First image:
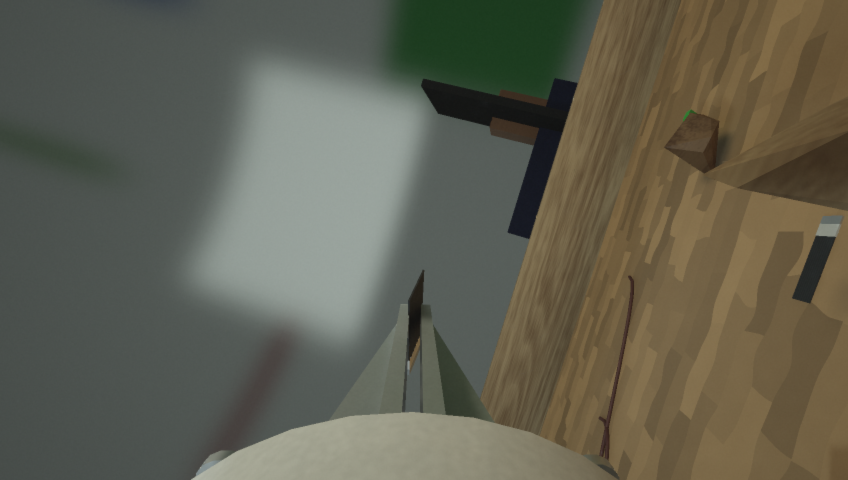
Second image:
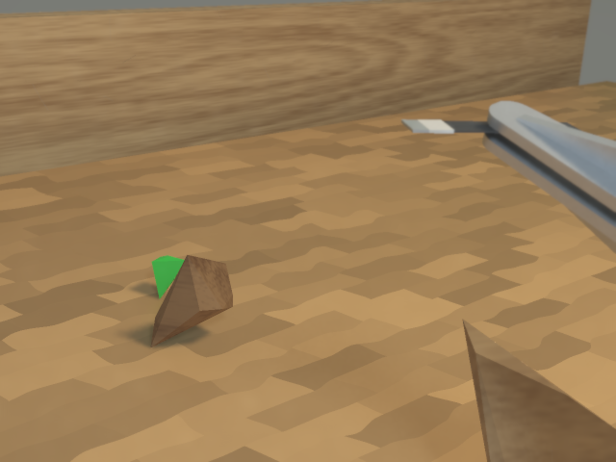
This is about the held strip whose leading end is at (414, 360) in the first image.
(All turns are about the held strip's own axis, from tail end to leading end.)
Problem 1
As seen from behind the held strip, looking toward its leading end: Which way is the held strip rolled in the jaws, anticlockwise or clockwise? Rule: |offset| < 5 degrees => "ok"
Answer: clockwise
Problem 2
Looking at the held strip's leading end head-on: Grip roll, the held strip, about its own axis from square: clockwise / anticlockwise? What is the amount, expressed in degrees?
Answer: 19 degrees anticlockwise
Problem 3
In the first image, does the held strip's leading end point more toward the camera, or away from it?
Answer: away
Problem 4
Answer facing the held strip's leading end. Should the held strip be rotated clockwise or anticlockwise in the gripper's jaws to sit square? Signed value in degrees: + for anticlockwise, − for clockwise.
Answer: -19
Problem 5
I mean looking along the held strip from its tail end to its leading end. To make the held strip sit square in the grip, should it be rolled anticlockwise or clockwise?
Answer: anticlockwise
